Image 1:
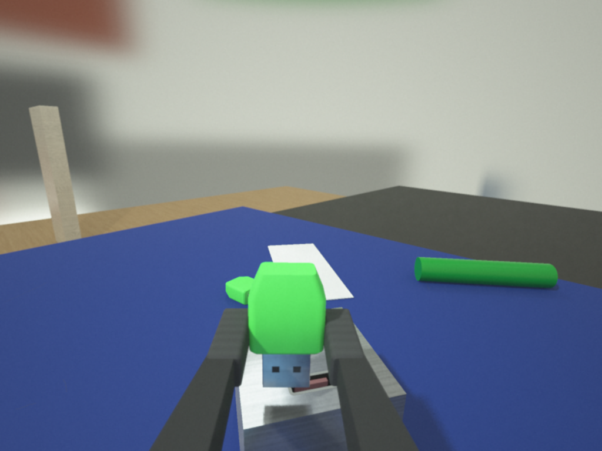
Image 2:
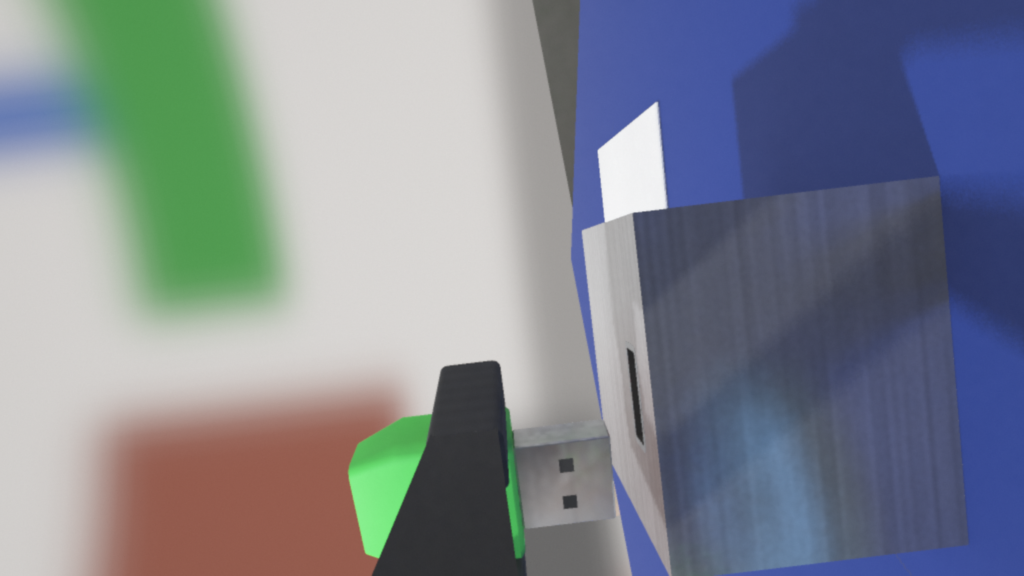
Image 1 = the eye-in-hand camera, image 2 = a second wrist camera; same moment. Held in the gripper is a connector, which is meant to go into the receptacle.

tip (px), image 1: (286, 381)
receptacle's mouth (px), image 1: (312, 382)
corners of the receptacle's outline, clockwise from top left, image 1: (288, 379), (329, 372), (335, 384), (292, 393)
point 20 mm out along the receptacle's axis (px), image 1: (314, 319)
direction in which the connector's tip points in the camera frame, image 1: [-0.02, 0.96, 0.28]
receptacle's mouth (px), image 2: (635, 395)
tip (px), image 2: (610, 468)
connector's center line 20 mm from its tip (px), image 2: (455, 486)
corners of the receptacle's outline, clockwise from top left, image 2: (626, 346), (634, 352), (644, 447), (636, 435)
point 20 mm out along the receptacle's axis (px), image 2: (486, 413)
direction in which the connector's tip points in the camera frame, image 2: [0.99, -0.12, 0.00]
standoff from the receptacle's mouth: 4.8 mm
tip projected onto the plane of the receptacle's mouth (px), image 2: (647, 463)
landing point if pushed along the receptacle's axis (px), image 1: (285, 396)
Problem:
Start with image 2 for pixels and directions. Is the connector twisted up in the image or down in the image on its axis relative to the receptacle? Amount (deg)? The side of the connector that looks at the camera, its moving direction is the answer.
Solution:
down, 13.2°
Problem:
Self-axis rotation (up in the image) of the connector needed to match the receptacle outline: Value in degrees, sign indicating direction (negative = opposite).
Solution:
+13.2
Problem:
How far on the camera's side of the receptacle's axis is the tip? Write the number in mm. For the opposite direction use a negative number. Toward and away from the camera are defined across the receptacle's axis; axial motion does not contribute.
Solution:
+0.4
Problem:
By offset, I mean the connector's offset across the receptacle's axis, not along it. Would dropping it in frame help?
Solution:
No
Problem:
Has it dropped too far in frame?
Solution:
Yes
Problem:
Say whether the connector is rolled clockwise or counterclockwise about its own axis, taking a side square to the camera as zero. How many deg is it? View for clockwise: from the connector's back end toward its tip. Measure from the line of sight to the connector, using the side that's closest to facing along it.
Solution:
clockwise, 34.0°
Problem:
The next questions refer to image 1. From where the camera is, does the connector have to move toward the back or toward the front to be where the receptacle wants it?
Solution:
back
